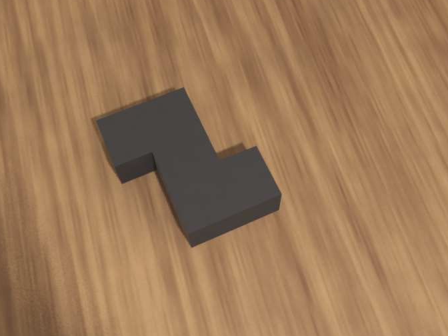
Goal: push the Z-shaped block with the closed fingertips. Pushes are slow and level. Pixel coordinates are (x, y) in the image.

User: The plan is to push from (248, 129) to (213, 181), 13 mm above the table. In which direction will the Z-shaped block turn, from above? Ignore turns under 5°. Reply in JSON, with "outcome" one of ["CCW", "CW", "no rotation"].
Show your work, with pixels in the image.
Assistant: In the image, it goes mostly down.
The center of mass is at (187, 165).
The push's line passes right of the center of mass.
Pushing down, right of the center of mass, turns it clockwise.
Answer: {"outcome": "CW"}
